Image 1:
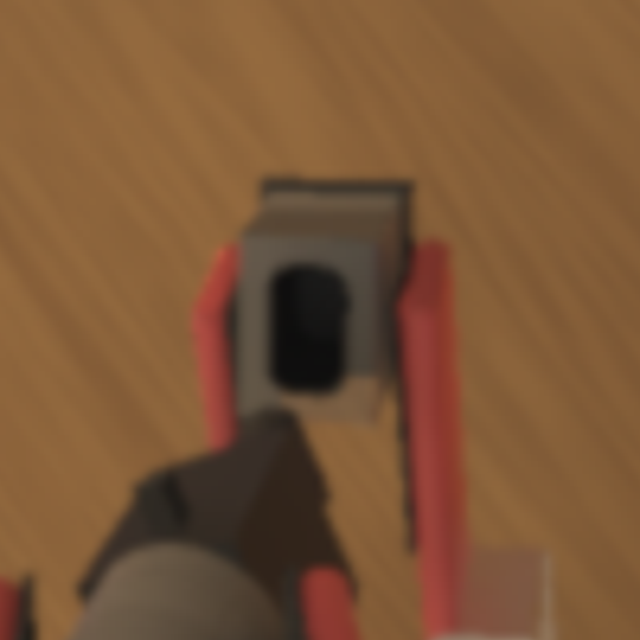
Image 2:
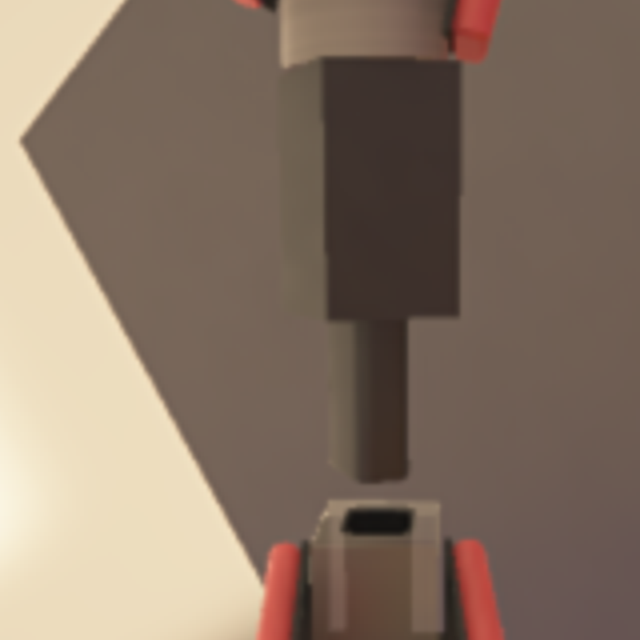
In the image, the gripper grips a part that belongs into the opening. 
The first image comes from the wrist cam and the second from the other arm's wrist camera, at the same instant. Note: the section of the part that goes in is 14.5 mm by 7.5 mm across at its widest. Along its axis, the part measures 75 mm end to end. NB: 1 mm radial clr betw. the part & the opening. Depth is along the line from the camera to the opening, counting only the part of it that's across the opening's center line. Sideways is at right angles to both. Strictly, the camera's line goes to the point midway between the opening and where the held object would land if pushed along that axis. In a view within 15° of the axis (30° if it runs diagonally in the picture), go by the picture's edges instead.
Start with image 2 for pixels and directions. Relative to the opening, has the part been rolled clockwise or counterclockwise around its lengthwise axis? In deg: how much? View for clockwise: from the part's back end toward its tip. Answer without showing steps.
Counterclockwise, 23°

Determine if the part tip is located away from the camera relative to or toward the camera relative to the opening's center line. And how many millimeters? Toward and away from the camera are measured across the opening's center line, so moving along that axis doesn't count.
Toward, 13.2 mm

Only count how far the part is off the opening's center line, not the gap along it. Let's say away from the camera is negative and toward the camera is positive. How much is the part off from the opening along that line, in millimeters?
+13.2 mm

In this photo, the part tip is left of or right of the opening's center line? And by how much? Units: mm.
Left, 1.5 mm
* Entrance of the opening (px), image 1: (307, 331)
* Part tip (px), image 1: (288, 459)
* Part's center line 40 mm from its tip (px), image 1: (218, 604)
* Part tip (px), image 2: (368, 471)
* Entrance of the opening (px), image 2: (379, 520)
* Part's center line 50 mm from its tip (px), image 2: (365, 81)
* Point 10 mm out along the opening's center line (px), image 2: (378, 453)
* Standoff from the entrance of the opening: 10.1 mm
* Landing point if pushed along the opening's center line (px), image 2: (369, 545)
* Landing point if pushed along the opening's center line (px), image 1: (302, 429)
